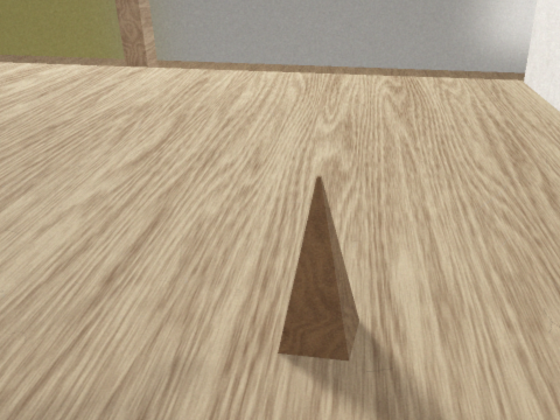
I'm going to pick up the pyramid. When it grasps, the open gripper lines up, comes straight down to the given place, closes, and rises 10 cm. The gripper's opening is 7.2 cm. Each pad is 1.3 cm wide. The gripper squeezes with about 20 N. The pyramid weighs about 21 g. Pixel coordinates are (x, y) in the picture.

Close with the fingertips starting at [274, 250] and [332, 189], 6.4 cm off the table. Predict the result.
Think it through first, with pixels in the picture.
Way in: clear.
The fingers overlap it by 2.0 cm from their tips.
Width at the pads: 0.9 cm
Once gripped, the pads press on it about 10° from head-on.
Weight: about 21 g
Center of mass: [320, 298], 0.2 cm horizontally from the middle of where it's gripped
The pads can hold that.
Answer: It's held firmly, and lifts cleanly.
